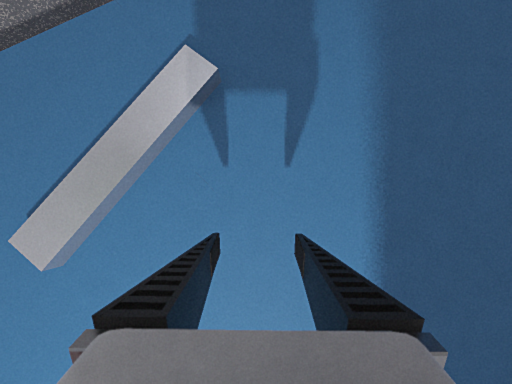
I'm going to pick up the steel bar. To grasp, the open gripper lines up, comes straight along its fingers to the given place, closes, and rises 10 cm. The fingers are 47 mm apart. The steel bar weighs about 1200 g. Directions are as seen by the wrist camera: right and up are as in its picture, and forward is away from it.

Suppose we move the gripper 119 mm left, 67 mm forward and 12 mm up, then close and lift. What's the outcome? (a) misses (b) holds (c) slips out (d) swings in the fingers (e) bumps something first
e

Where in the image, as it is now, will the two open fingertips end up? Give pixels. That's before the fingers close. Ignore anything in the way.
[110, 212] and [158, 213]

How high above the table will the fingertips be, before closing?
-12 mm

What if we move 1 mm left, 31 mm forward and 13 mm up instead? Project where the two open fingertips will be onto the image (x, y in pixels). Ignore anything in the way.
[226, 215] and [286, 216]

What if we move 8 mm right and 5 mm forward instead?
[233, 241] and [305, 241]

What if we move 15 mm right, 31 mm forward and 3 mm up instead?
[246, 229] and [306, 229]

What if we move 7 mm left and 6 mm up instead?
[208, 233] and [283, 234]

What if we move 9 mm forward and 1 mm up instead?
[222, 238] and [292, 238]

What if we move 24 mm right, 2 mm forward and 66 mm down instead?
[258, 346] and [332, 347]
